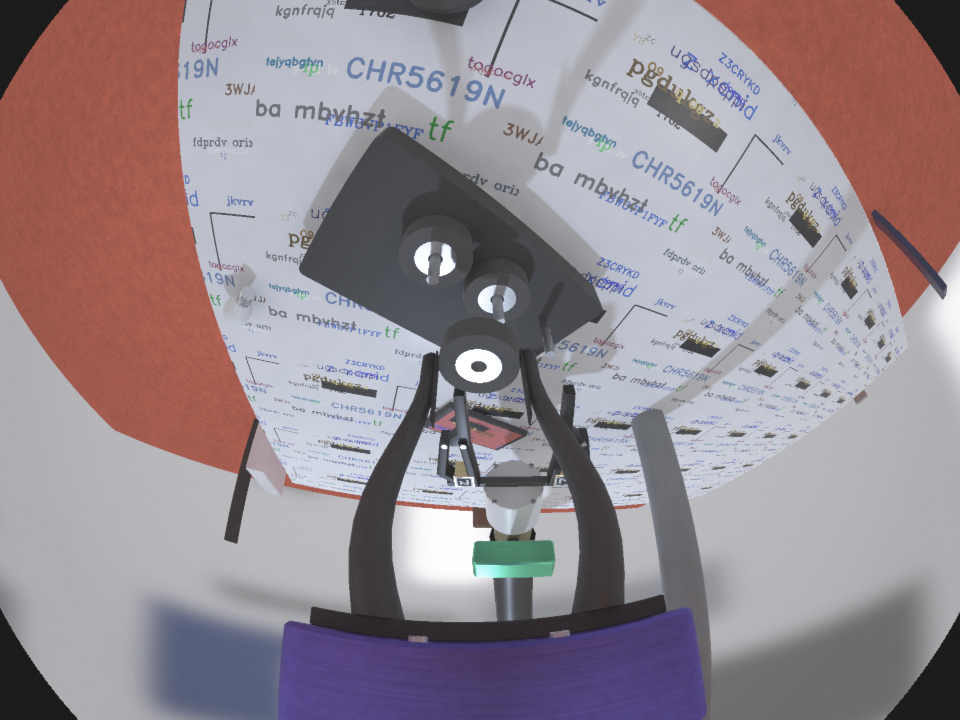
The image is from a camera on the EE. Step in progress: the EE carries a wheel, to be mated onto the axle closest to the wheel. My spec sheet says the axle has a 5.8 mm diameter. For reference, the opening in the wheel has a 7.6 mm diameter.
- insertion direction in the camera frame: [-0.03, -0.77, 0.64]
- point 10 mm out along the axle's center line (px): [500, 335]

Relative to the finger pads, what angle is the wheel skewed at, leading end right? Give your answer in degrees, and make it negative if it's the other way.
4.1
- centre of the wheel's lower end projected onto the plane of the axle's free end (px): [479, 322]

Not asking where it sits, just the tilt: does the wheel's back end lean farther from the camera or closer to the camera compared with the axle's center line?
closer
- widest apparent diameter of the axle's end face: 11 px
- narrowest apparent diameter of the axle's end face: 8 px
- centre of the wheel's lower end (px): [480, 347]

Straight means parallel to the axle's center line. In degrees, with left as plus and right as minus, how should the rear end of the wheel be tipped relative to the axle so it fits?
-3.7°

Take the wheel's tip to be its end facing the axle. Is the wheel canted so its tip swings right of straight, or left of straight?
Right
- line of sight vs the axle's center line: 45.0°
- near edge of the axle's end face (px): [499, 317]

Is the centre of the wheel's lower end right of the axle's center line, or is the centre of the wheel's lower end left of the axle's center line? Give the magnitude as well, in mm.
10.3 mm left

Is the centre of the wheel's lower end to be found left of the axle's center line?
yes
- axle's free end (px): [499, 321]
